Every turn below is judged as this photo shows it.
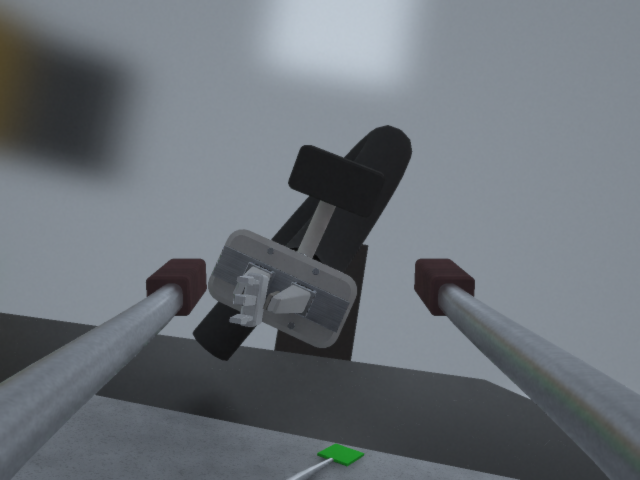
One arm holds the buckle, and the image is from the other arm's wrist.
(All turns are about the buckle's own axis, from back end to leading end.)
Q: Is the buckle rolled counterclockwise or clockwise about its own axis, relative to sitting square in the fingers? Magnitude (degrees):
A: 15° counterclockwise

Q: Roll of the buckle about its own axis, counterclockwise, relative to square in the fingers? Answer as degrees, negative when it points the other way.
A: 15
